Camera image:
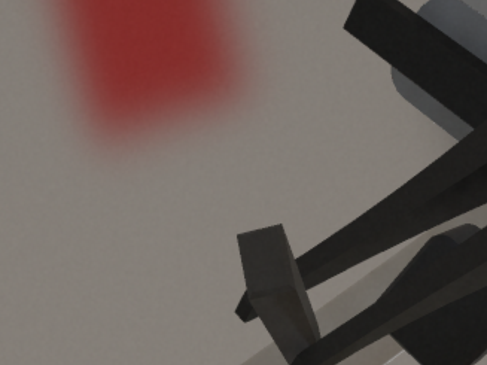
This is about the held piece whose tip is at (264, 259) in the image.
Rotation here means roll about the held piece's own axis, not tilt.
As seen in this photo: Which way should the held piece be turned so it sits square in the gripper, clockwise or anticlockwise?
anticlockwise
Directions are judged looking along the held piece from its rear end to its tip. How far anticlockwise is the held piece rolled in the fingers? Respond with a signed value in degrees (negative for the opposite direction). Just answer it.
31
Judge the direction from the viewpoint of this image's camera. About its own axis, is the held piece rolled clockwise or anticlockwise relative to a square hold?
clockwise
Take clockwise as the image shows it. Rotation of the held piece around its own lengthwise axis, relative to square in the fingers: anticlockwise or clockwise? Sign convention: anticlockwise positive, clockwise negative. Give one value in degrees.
-31
